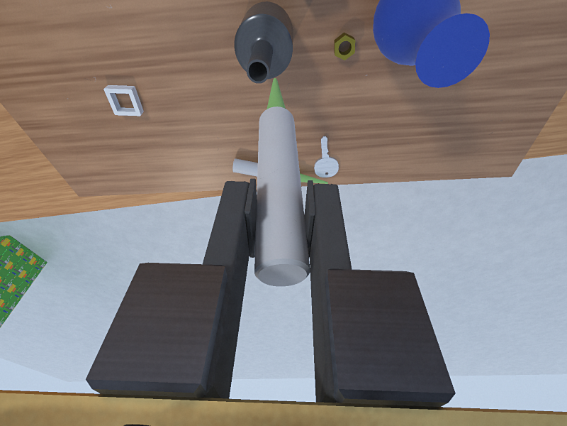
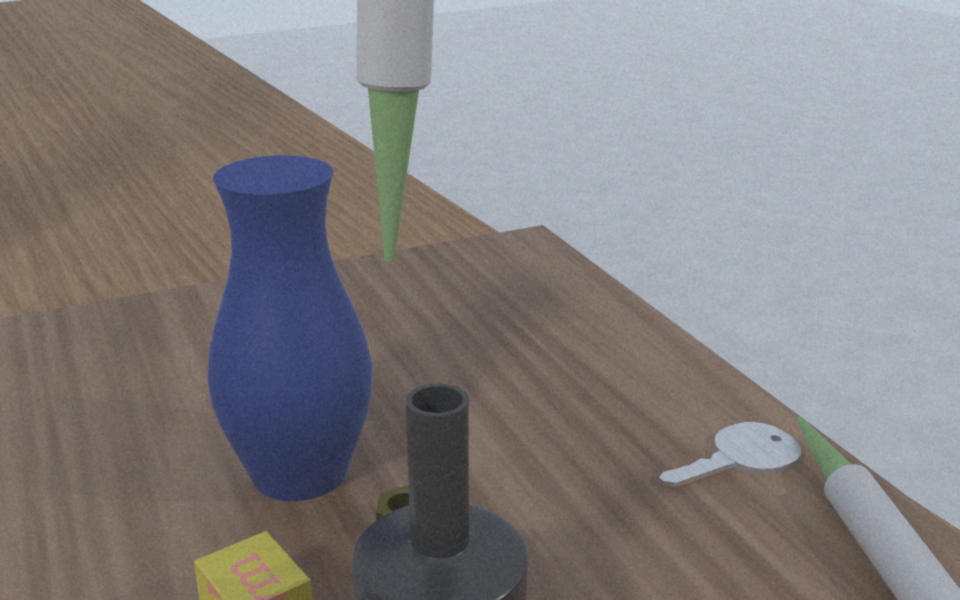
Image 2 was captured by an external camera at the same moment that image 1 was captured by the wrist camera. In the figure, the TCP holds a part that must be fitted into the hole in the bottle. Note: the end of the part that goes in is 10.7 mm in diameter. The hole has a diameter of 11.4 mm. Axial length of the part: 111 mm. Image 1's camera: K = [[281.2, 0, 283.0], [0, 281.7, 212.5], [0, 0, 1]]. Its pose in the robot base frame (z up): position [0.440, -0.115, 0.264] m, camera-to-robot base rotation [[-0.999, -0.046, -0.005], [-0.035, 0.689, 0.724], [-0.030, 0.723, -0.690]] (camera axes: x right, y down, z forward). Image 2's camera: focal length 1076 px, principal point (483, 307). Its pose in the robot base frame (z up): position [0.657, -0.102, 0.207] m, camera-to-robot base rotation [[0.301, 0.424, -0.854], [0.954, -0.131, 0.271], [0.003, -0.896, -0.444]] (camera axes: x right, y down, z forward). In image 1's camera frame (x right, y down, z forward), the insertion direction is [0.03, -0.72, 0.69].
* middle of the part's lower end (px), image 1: (275, 80)
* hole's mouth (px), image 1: (257, 71)
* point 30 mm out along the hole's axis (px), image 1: (252, 92)
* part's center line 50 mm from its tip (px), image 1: (277, 138)
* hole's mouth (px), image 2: (437, 399)
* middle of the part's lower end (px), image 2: (389, 259)
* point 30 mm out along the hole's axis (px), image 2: (435, 276)
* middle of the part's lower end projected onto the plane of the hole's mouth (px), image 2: (393, 378)
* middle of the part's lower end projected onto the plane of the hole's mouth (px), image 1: (277, 60)
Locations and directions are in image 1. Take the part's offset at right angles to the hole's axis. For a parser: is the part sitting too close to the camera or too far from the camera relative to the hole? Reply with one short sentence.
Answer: It is too close to the camera.
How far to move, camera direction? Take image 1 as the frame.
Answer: 9.3 mm away from the camera.
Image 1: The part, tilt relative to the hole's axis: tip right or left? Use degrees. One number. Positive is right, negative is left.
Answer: -5
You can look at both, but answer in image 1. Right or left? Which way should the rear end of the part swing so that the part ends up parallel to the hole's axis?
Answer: left
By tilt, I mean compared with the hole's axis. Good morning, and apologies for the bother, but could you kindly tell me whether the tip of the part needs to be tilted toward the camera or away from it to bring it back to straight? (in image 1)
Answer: Away
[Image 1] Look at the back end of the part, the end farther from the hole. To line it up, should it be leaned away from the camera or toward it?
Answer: Toward it
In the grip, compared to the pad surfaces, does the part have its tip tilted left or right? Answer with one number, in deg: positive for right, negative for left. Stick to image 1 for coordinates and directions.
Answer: -4
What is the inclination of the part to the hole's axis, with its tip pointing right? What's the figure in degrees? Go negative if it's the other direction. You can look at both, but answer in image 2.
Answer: -3
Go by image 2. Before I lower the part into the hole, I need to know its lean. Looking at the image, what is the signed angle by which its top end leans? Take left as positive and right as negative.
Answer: -3°
